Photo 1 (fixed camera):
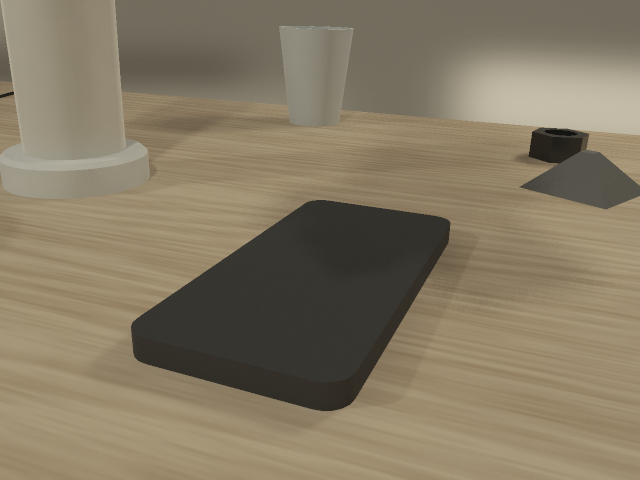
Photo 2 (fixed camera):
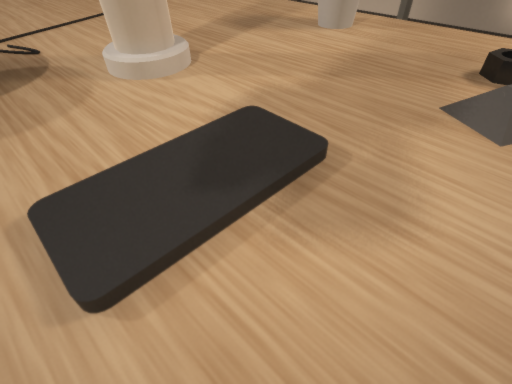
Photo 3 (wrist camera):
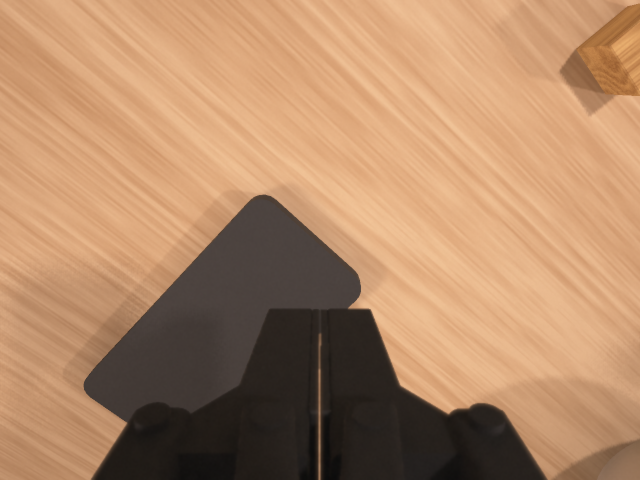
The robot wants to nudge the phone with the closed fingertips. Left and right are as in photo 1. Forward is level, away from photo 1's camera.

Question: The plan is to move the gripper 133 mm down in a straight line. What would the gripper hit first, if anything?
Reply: Nothing
